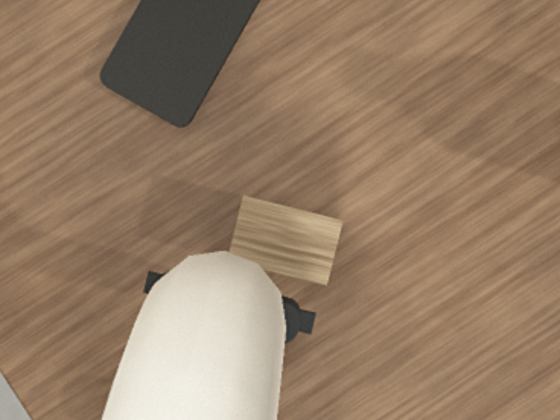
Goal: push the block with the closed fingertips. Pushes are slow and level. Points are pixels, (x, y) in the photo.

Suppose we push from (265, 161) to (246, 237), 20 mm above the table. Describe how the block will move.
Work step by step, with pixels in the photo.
In the photo, it goes mostly down.
The center of mass is at (285, 239).
The push's line passes left of the center of mass.
Pushing down, left of the center of mass, turns it counterclockwise.
Answer: It slides, and turns counterclockwise by about 35° (seen from above).
